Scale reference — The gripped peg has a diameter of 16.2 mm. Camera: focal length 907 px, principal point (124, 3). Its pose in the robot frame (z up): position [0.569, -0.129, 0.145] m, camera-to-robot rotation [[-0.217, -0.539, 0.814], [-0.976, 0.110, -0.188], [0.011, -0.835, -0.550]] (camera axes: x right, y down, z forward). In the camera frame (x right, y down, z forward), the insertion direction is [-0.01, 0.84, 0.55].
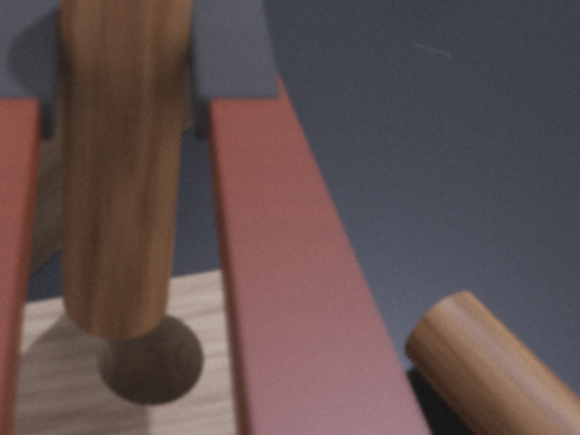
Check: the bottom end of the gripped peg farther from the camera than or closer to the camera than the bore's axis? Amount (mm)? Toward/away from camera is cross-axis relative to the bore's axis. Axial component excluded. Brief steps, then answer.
Tip at (115, 296), bore at (149, 356)
Gap along the axis ≈ 7.1 mm
Pushed straight in, it lands at (115, 326)
Its miss has a component of 28.4 px farther from the camera
Scale that way ≈ 5.61 px/mm
Offset = 28.4 / 5.61 = 5.1 mm
So: Farther, 5.1 mm
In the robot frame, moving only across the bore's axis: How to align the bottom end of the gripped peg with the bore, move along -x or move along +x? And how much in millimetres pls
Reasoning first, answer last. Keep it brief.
Move right ≈ 5.4 mm, along [-0.25, -0.97, 0.00]
Move farther from the camera ≈ -5.1 mm, along [0.97, -0.25, 0.00]
x: 5.4 × -0.25 + -5.1 × 0.97 = -6.3 mm
So: -x, 6.3 mm
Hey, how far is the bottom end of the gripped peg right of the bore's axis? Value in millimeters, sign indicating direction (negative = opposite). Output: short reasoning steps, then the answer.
Tip at (115, 296), bore at (149, 356)
Gap along the axis ≈ 7.1 mm
Pushed straight in, it lands at (115, 326)
Its miss has a component of 35.2 px left
Scale that way ≈ 6.52 px/mm
Offset = 35.2 / 6.52 = 5.4 mm
So: -5.4
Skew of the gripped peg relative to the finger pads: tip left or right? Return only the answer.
Left
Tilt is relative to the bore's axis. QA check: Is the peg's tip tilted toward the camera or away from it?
The tip is tilted 4° toward the camera.
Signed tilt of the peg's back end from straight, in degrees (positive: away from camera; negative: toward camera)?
+4°
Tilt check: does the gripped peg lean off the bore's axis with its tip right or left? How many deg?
Left, 1°
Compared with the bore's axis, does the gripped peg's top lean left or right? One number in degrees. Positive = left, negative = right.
-1
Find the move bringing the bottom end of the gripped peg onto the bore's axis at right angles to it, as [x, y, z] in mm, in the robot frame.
[-6.2, -4.0, 0.0]
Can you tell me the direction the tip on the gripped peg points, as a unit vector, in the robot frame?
[-0.07, 0.03, -1.00]
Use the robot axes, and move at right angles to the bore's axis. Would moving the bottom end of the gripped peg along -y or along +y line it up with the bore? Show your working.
Move right ≈ 5.4 mm, along [-0.25, -0.97, 0.00]
Move farther from the camera ≈ -5.1 mm, along [0.97, -0.25, 0.00]
y: 5.4 × -0.97 + -5.1 × -0.25 = -4.0 mm
So: -y
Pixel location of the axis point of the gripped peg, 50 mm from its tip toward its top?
(125, 8)
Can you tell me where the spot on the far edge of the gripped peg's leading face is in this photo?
(117, 257)
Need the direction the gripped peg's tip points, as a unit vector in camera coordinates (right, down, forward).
[-0.03, 0.87, 0.49]
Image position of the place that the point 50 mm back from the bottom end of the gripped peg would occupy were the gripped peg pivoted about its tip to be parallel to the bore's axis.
(118, 24)
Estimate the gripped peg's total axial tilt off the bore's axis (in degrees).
4°
